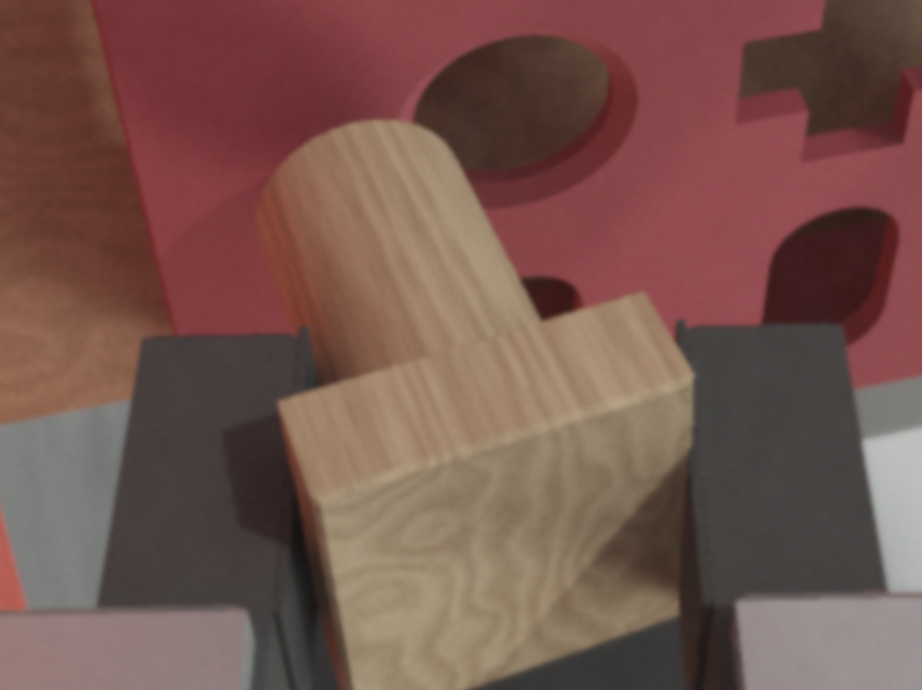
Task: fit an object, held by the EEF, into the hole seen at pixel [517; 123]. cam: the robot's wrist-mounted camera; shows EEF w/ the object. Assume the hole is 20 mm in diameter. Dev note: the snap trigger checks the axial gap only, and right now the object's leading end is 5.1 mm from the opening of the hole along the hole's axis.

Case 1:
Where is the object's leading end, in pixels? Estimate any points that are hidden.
(354, 192)
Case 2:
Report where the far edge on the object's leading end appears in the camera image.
(373, 248)
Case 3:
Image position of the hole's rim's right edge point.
(617, 96)
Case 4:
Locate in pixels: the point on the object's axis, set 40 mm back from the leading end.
(499, 518)
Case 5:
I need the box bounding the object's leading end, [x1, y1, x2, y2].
[272, 125, 433, 256]
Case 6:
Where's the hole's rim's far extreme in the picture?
(532, 189)
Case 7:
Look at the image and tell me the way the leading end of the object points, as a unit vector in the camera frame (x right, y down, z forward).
[-0.35, -0.58, 0.74]
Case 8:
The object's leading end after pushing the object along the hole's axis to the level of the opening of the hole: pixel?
(345, 152)
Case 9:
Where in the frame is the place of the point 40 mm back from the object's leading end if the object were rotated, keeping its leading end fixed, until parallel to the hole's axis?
(440, 570)
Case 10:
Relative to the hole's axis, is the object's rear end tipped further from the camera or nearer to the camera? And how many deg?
nearer, 6°
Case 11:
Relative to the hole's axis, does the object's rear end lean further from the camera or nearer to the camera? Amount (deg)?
nearer, 6°
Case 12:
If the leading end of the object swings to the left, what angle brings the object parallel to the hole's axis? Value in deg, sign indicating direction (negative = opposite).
-8
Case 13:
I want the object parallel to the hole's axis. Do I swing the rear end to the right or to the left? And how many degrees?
left, 8°
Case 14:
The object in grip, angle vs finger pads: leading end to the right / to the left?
left
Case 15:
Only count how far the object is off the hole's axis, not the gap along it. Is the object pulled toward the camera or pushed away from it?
pulled
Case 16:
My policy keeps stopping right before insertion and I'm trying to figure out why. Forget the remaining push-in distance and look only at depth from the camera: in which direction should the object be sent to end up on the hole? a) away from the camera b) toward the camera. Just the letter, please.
a
